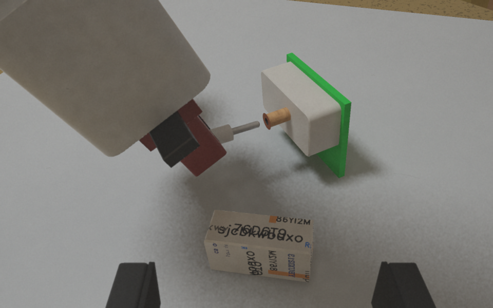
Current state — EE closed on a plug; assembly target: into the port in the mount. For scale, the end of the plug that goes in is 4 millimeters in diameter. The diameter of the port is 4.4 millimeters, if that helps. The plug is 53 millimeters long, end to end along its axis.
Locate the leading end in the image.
(258, 123)
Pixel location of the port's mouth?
(266, 121)
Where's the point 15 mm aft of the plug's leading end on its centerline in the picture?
(235, 130)
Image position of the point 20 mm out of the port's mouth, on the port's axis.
(235, 132)
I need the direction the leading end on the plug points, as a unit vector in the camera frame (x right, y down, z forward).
[0.90, -0.29, 0.32]
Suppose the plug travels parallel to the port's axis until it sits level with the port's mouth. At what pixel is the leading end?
(266, 121)
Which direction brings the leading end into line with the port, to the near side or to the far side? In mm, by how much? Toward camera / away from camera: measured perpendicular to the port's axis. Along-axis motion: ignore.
0 mm
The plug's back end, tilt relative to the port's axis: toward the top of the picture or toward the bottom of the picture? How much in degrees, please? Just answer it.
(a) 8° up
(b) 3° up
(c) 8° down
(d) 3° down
b
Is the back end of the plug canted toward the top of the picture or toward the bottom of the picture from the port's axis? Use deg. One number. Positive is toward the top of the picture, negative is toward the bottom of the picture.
3
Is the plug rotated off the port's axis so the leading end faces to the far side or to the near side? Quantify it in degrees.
3° to the far side
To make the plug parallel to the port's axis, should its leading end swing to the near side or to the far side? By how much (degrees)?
3° to the near side
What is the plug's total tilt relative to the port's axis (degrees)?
5
